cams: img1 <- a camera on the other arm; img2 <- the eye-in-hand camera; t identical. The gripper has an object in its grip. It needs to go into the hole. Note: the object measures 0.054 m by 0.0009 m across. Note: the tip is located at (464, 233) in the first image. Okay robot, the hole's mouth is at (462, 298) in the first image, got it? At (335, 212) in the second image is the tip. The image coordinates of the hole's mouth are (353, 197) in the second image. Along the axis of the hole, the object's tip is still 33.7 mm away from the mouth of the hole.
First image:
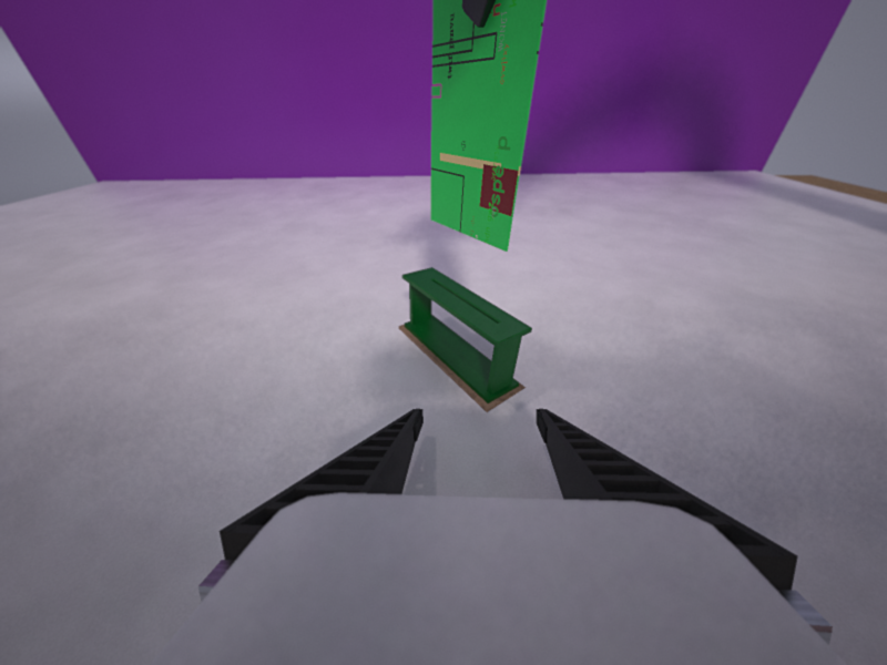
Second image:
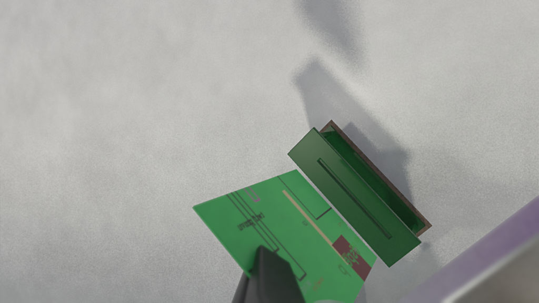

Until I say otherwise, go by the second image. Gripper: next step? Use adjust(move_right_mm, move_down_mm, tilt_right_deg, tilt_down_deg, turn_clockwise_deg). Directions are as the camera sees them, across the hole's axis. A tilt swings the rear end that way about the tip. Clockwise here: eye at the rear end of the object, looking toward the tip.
adjust(1.1, -0.6, 0, 0, 1)
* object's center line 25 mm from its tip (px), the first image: (468, 173)
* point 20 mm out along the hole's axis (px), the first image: (464, 261)
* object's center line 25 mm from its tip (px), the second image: (319, 225)
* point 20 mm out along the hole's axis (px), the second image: (344, 205)
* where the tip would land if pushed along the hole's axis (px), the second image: (351, 198)
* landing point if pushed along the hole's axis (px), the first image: (459, 298)
